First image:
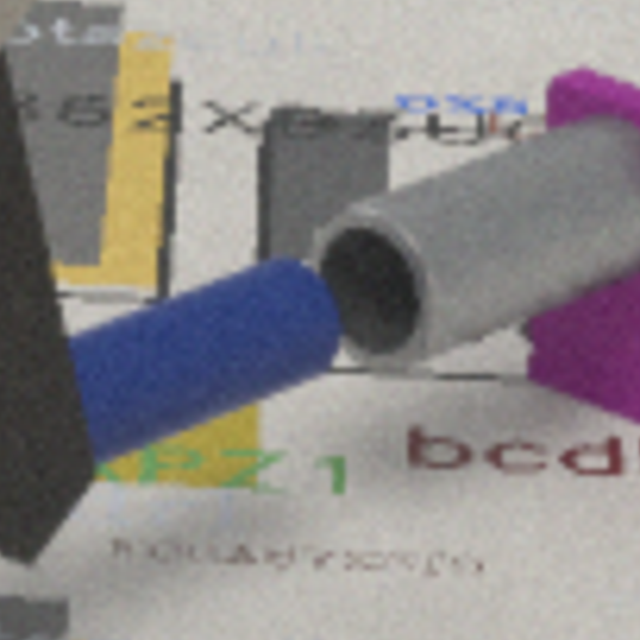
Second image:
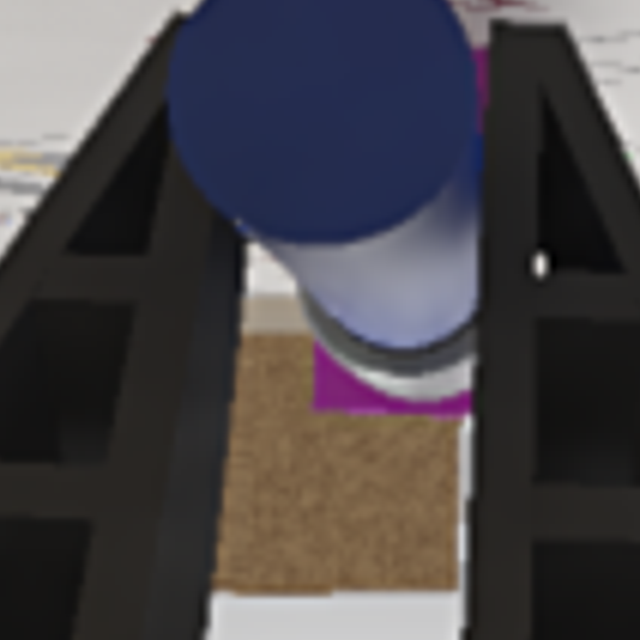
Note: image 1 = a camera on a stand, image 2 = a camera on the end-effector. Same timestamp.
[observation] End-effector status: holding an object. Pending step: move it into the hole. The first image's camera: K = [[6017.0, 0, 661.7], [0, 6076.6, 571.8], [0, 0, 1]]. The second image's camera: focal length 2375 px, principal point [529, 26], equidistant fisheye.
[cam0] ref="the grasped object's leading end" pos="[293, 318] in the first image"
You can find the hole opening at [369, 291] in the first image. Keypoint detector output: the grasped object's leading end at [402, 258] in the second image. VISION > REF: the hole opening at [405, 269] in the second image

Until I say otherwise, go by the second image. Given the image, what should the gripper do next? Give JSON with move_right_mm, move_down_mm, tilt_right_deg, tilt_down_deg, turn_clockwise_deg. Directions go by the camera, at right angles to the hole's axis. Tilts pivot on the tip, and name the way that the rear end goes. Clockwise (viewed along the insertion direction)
{"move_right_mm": -0.2, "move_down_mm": -0.1, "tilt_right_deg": 0, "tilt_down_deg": 0, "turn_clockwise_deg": 0}
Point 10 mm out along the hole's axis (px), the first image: [297, 319]
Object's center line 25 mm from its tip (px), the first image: [105, 392]
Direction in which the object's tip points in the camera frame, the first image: [0.62, -0.29, 0.73]
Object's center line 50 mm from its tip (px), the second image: [354, 159]
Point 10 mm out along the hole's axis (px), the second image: [399, 257]
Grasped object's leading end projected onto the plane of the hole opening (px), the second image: [408, 271]
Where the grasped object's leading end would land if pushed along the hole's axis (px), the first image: [367, 289]

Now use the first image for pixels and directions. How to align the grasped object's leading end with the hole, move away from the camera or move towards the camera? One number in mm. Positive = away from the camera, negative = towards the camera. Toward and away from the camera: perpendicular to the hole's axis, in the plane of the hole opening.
0
